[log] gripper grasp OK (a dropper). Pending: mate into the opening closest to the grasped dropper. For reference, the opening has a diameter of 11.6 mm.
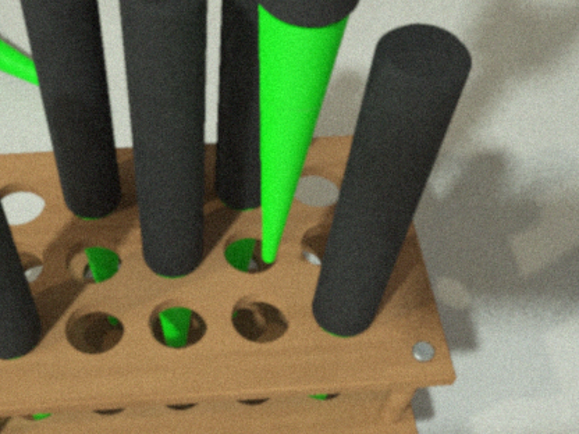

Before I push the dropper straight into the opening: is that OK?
Yes. It's lined up and straight, so push it straight in.

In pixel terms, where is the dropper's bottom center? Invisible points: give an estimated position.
x=268, y=257

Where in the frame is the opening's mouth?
x=260, y=317

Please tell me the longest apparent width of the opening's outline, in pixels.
59 px

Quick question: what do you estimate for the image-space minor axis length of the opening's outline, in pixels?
50 px

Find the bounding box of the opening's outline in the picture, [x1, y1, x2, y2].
[231, 292, 290, 343]

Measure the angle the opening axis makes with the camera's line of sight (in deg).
31°

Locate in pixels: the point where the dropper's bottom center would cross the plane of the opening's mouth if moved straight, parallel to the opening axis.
x=260, y=316

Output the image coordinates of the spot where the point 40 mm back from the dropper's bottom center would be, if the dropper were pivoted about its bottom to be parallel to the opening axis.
x=295, y=76

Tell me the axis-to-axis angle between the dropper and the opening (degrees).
0°
